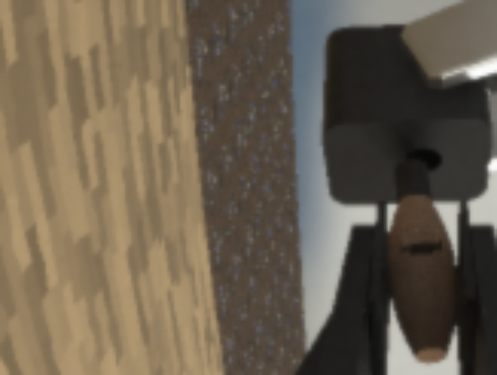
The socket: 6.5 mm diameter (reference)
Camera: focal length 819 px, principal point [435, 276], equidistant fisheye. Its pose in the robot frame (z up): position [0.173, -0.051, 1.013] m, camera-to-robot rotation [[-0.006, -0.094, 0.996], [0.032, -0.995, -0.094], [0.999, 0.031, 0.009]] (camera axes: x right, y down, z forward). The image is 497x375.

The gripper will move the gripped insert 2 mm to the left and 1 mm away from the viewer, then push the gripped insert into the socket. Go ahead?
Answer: Not yet. That move goes the wrong way. Swing the gripped insert's tail end 2 deg to the left, pivoting on its tip. Shift the gripped insert 2 mm to the right and 1 mm away from the viewer. Then push it straight in.
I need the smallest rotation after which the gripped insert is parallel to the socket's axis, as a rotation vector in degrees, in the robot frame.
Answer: [2, -1, 1]
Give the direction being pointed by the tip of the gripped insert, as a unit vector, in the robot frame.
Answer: [0.62, 0.78, -0.12]
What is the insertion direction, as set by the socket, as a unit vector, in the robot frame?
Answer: [0.60, 0.79, -0.08]
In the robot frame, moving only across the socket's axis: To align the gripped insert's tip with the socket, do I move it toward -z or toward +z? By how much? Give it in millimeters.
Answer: +z, 2 mm
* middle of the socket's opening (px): [423, 160]
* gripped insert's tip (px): [410, 169]
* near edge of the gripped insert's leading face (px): [410, 158]
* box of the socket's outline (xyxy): [405, 149, 441, 172]
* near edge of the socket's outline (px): [423, 149]
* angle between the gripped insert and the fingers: 25 deg
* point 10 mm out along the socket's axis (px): [426, 205]
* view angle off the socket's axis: 50 deg
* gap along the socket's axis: 2 mm
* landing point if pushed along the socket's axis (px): [410, 159]
